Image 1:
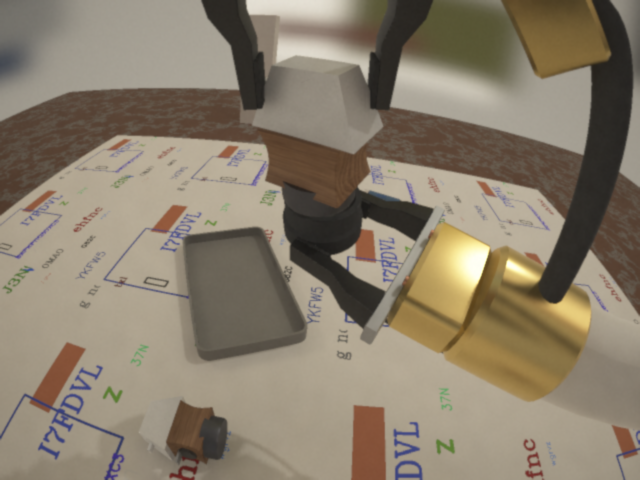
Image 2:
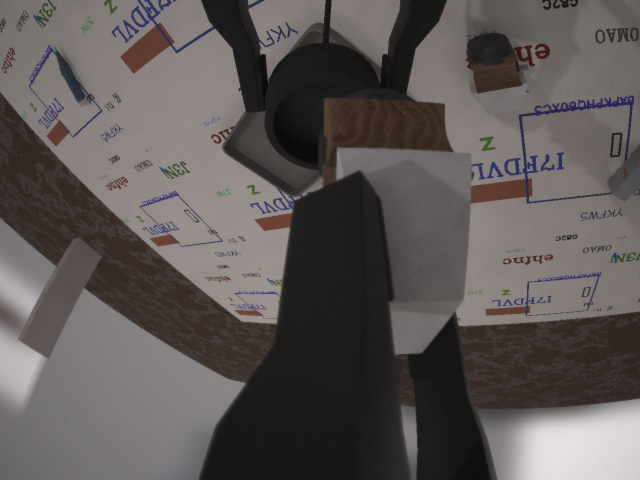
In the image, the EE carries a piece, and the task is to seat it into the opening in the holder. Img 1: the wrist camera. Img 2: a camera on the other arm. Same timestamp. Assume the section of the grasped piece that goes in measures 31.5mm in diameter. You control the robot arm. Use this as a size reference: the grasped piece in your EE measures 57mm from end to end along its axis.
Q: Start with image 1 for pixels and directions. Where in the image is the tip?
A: [318, 193]
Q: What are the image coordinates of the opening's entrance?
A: [322, 194]
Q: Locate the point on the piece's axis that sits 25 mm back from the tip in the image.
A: [317, 143]
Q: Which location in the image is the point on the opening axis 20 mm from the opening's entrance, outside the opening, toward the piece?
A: [322, 160]
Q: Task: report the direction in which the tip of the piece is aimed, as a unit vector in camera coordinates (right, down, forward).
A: [0.02, 0.70, 0.71]
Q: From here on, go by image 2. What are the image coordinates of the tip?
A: [375, 134]
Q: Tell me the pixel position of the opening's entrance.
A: [324, 126]
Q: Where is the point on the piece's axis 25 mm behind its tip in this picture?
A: [385, 199]
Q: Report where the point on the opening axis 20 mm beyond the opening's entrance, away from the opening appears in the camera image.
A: [324, 167]
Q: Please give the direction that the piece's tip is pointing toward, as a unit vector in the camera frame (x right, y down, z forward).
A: [0.00, -0.81, 0.59]
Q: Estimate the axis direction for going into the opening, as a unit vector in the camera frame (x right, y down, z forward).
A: [0.00, -0.79, 0.61]
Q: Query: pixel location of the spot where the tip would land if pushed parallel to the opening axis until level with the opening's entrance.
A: [370, 109]
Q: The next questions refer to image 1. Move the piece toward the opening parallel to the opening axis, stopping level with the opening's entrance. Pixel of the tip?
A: [319, 216]
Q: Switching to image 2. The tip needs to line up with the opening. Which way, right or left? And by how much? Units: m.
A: left, 0.015 m
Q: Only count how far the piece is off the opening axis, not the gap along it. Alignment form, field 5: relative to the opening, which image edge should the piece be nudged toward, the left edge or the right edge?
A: Left edge
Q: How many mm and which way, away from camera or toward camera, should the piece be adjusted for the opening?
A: 5 mm away from the camera.
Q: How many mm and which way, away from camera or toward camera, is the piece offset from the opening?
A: 5 mm toward the camera.
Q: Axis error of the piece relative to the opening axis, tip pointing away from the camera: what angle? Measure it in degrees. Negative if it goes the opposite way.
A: -1
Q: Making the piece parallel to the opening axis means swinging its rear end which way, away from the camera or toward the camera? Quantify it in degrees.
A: toward, 1 degree
